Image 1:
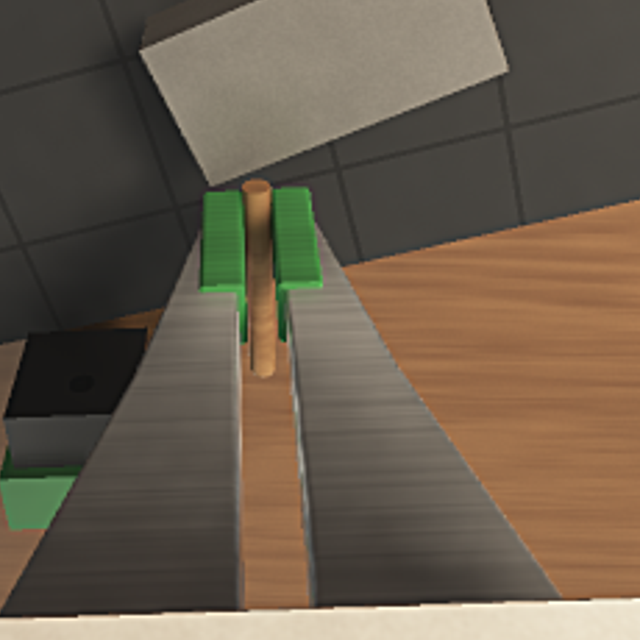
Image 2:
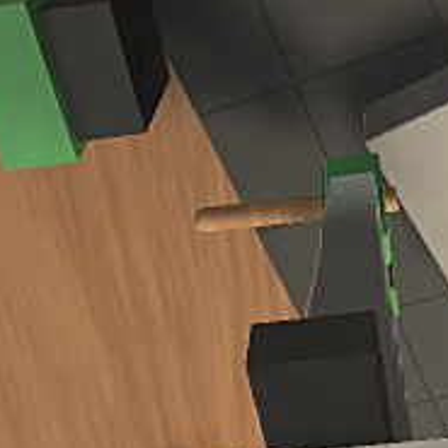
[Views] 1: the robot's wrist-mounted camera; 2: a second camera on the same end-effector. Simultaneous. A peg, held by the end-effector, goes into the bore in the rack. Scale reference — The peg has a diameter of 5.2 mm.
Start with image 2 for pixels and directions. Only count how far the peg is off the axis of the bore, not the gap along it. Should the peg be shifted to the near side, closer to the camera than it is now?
Yes
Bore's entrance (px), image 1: (81,383)
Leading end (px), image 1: (263,374)
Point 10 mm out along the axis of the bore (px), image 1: (75,345)
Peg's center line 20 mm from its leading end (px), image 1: (260,293)
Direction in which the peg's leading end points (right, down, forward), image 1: [0.05, 0.88, 0.47]
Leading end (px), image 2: (193,220)
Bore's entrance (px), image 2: (140,57)
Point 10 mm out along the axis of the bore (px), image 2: (189,50)
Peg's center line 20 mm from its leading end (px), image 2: (285,210)
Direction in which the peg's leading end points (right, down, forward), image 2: [-0.99, 0.11, 0.08]
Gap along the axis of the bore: 2.6 mm
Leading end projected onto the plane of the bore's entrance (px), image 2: (181,222)
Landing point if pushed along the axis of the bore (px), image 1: (263,384)
